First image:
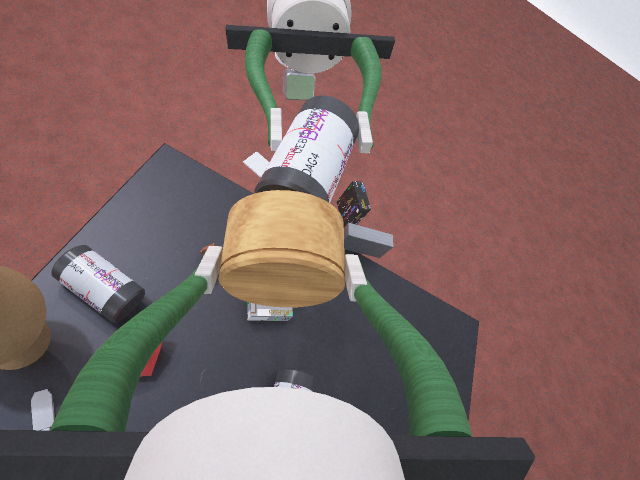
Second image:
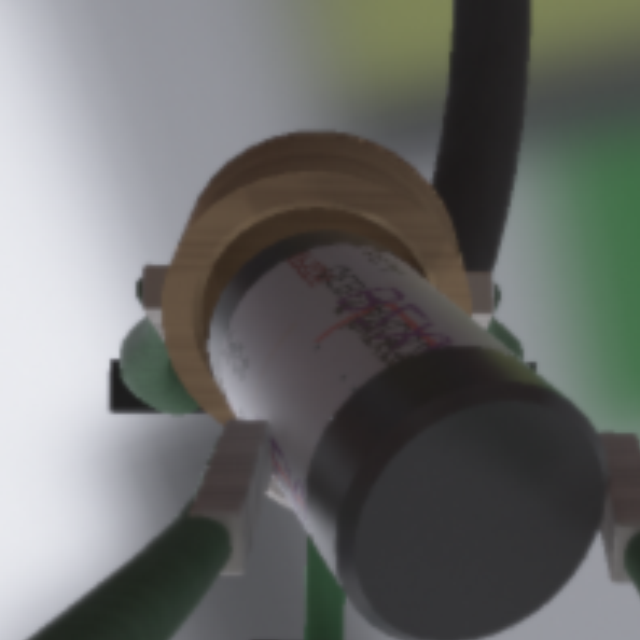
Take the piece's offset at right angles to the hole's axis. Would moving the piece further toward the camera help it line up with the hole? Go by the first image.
Yes

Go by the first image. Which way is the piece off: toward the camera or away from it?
Away from the camera, 2.5 mm.

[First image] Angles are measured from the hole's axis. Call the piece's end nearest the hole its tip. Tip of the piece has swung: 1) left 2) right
1

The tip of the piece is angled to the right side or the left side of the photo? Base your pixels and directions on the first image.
It is angled to the left side.

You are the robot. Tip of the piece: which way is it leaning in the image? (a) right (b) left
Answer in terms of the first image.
b
